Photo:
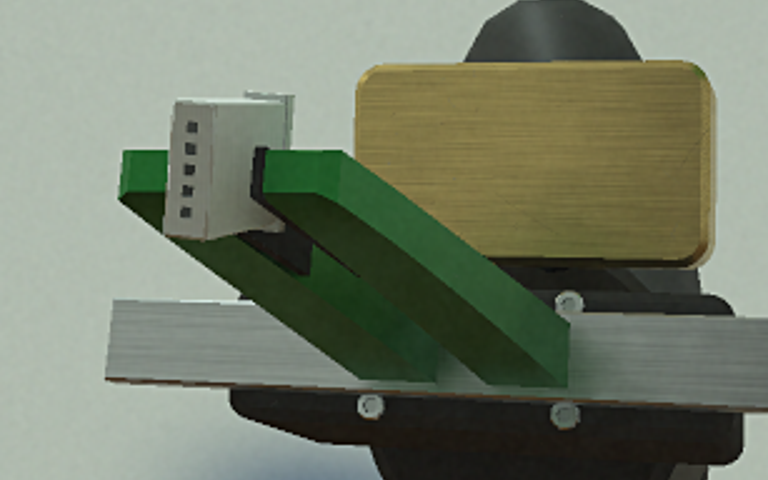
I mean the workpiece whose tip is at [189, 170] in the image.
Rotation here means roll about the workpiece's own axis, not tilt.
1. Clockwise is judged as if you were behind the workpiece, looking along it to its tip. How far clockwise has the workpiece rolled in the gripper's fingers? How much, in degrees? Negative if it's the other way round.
-5
